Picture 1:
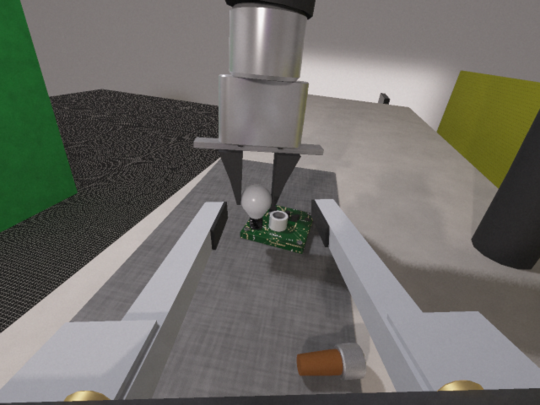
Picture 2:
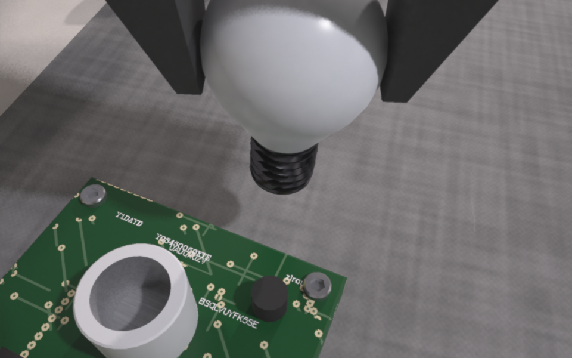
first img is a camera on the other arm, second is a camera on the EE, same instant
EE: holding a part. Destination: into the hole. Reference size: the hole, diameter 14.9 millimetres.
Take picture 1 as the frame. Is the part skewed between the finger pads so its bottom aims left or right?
right

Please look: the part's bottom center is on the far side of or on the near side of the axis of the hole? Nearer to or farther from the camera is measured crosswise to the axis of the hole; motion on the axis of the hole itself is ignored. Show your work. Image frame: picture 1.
Picture 1: bottom at (256, 226), hole at (279, 215)
Picture 2: bottom at (281, 170), hole at (130, 291)
Let g be the gap along the axis, d the offset away from picture 1's camera, and s the offset to the right in picture 1
s ≈ -23.5 mm
In picture 1 it looks -14.3 mm out along the axis: 0.85 g + 0.53 d + 0.02 s = -14.3
In picture 2 it looks 4.7 mm out along the axis: 0.48 g - 0.59 d + 0.64 s = 4.7
Solving: g = 3.0 mm, d = -31.0 mm
=> near side

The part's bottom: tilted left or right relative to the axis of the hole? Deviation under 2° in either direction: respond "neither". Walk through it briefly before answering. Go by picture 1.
Bottom at (256, 226)
30 mm back along its center line: (256, 201)
If it were straight, that would be at (258, 201)
The difference has a component of 1.6 px left
At about 1.02 px/mm, that's 1.6 / 1.02 = 1.6 mm
Its upper end leans asin(1.6 / 30) = 3° that way, so its bottom points right
=> right
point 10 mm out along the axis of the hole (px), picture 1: (279, 207)
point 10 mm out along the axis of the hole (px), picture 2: (115, 267)
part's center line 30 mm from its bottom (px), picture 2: (293, 58)
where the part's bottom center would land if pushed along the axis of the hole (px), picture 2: (281, 179)
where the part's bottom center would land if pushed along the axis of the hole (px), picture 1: (255, 228)

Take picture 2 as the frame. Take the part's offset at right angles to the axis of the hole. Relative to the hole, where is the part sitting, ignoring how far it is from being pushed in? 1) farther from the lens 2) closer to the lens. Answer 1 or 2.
1

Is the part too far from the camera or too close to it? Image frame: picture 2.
Too far from the camera, by 18.2 mm.
